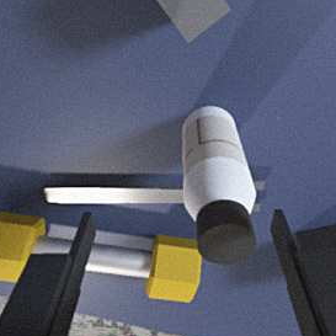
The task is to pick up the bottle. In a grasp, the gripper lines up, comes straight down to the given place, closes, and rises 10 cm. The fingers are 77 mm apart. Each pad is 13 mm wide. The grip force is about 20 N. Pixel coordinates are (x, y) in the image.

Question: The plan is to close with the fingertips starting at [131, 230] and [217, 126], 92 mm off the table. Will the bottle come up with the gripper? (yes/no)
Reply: no
